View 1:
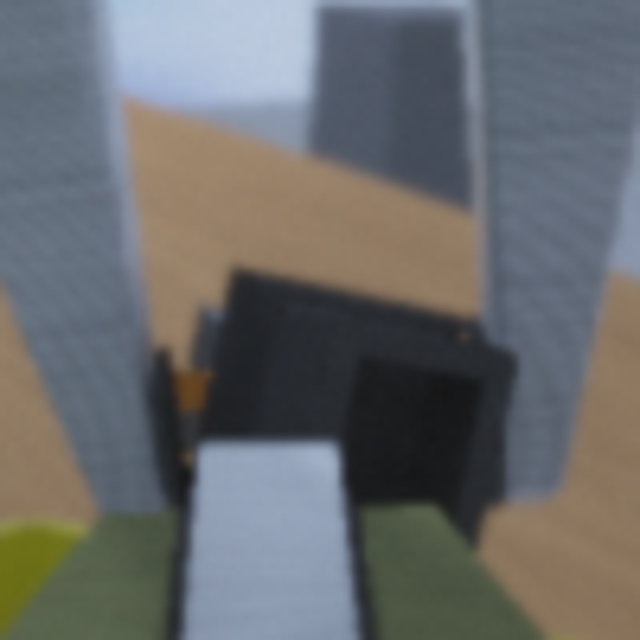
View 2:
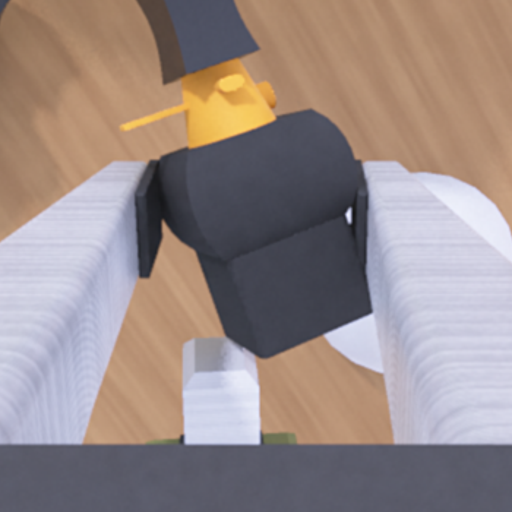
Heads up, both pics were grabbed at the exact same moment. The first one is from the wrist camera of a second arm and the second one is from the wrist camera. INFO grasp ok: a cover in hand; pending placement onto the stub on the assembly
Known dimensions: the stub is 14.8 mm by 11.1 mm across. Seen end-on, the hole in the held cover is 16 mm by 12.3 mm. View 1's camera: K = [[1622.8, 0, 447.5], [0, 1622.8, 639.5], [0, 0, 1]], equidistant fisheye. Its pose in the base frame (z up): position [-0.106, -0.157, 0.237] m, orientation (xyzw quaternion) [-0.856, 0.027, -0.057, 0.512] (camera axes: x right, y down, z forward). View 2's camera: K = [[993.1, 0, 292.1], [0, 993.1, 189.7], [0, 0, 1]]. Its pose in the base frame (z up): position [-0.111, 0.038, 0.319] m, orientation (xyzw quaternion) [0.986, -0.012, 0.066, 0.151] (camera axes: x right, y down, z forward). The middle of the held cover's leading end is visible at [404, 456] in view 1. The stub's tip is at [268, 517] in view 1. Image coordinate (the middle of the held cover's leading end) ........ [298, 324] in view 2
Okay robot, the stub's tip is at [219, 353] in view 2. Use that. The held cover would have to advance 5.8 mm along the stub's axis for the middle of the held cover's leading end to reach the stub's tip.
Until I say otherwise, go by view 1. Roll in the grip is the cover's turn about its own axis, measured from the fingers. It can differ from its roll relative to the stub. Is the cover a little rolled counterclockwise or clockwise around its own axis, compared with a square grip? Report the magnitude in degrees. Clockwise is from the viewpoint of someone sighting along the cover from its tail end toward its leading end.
Counterclockwise, 19°
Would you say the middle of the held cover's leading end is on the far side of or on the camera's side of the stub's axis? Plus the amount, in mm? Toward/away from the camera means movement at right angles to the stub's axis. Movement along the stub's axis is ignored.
Camera's side, 1.8 mm
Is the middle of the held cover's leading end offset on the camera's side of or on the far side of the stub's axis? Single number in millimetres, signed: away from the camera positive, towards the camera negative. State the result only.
-1.8
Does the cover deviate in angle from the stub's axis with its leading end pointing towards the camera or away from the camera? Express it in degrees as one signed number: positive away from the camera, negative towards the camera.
-11
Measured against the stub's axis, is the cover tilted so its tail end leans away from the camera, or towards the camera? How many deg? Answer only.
Away, 11°
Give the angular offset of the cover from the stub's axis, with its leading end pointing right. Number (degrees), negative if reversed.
19
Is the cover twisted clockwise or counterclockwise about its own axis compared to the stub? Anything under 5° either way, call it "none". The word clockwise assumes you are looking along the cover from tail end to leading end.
Counterclockwise
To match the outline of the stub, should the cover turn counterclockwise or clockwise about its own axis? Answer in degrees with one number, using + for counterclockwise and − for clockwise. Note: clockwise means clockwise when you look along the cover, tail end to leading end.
-15
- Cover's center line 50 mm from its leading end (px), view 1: [241, 390]
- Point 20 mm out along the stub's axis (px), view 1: [268, 429]
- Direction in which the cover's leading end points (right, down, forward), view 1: [0.40, 0.26, -0.88]
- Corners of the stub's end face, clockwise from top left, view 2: [194, 338], [241, 335], [245, 370], [194, 372]
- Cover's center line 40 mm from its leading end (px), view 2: [209, 69]
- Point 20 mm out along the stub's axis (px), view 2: [215, 231]
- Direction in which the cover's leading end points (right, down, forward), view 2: [0.32, 0.94, 0.11]
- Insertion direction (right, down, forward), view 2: [0.00, 0.95, 0.32]
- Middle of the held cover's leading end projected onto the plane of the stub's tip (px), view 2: [298, 359]
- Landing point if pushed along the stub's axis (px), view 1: [409, 482]
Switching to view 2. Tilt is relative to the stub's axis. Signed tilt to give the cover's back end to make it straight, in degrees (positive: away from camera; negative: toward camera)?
-12°
